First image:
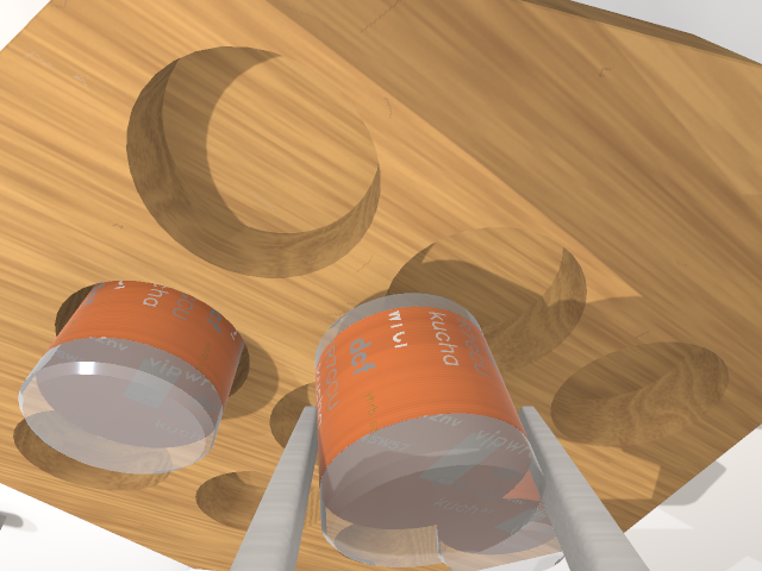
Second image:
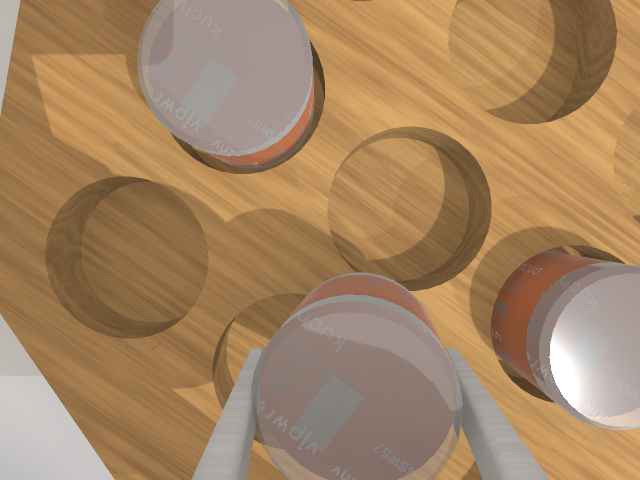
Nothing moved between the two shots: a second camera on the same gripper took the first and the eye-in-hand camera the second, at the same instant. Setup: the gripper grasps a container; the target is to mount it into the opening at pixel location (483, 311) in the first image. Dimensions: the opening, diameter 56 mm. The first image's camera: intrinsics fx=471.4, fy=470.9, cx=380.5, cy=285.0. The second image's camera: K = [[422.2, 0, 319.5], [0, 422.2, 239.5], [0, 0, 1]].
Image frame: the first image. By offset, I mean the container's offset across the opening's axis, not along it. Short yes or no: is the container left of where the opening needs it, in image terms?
Yes
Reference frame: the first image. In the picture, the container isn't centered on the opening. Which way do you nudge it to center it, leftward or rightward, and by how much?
Rightward, 25.1 mm
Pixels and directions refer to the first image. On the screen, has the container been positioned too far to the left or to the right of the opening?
It has been positioned too far to the left.
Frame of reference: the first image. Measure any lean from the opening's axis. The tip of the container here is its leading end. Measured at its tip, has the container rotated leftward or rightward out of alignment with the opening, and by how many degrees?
Leftward, 8°
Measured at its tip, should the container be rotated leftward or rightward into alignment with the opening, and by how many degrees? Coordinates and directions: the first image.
Rightward, 8°
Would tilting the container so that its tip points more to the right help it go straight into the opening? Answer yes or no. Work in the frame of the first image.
yes
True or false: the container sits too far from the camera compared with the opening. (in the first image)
True
